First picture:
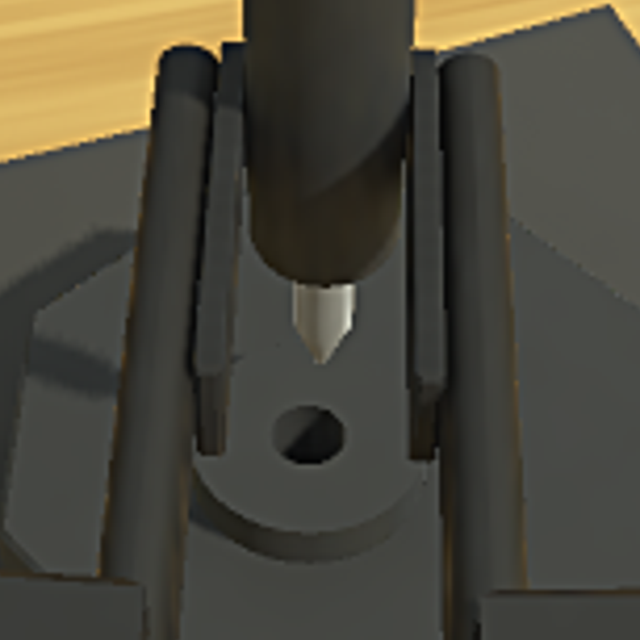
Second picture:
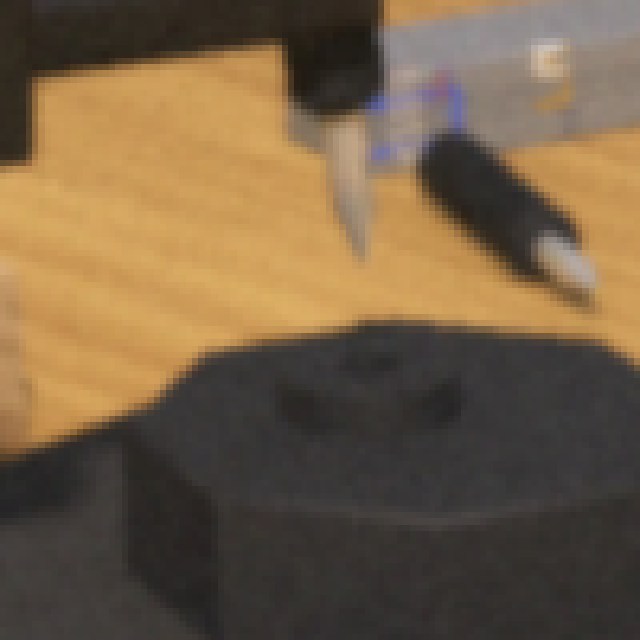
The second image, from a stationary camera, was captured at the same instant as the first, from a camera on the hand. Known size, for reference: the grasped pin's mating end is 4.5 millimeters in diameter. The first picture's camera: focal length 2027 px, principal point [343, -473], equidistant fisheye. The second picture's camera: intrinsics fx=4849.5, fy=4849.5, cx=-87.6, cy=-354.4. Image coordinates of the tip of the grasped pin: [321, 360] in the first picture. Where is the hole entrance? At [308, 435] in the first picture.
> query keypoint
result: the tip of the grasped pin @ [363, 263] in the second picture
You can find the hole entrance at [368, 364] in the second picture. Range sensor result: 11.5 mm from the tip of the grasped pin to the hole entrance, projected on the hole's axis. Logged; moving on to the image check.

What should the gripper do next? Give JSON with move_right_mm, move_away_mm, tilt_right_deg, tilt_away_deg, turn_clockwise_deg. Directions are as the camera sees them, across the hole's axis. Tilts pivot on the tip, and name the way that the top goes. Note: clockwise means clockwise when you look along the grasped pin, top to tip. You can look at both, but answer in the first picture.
{"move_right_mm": -0.9, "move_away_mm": 0.7, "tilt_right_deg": 0, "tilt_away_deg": 7, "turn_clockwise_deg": 0}
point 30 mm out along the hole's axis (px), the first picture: [314, 199]
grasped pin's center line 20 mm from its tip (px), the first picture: [324, 221]
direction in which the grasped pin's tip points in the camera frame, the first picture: [-0.02, 0.80, 0.60]
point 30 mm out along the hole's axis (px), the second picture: [361, 91]
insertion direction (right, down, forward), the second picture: [0.04, 0.98, 0.19]
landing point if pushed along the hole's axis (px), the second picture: [365, 367]
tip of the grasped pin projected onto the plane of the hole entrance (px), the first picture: [318, 442]
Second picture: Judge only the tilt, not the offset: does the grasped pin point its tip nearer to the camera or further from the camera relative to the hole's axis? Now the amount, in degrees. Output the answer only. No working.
3 deg further
